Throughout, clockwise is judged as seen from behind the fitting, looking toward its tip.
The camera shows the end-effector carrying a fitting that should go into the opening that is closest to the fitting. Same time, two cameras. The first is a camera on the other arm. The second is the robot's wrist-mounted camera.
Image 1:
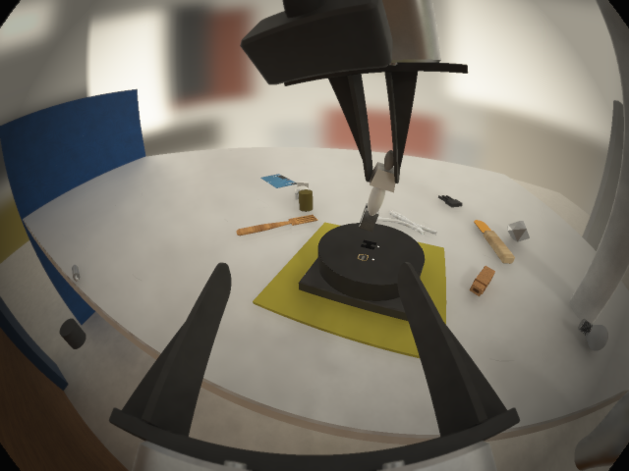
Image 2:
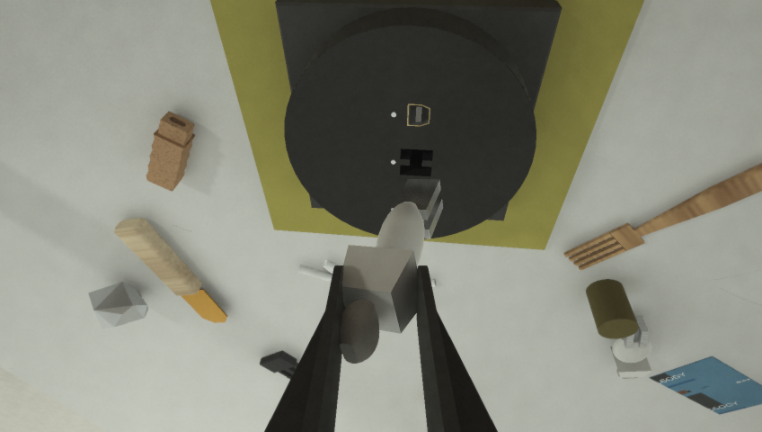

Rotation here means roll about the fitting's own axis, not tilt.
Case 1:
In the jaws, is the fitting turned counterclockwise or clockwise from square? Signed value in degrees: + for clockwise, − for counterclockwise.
-11.6
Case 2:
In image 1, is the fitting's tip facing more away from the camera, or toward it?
away
